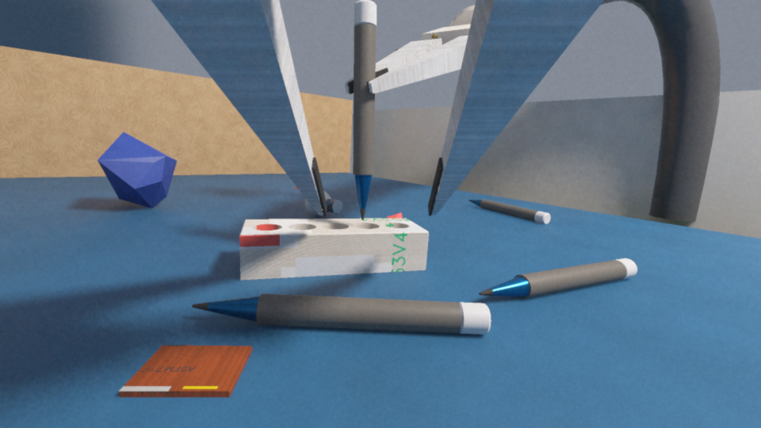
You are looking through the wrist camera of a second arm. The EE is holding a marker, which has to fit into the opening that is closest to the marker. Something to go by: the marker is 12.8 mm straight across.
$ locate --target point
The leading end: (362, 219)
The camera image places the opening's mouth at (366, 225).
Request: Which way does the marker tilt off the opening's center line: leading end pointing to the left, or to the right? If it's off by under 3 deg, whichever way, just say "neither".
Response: neither

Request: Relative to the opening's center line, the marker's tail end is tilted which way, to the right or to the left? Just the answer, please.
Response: Left

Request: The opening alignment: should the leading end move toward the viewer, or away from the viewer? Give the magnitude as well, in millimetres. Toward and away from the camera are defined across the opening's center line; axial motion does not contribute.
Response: Can't tell exactly from this view: probably between 1.0 mm toward and 12.0 mm away. I'd look again from closer, or from another side.

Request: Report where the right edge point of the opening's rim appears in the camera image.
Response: (379, 226)

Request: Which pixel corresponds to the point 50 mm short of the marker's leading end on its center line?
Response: (363, 139)

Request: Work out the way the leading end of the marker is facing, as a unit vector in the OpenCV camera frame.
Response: [-0.02, 0.98, 0.18]

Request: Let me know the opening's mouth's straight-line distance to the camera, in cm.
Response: 22.6 cm

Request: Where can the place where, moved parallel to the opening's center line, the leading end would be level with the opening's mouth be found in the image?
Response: (362, 226)
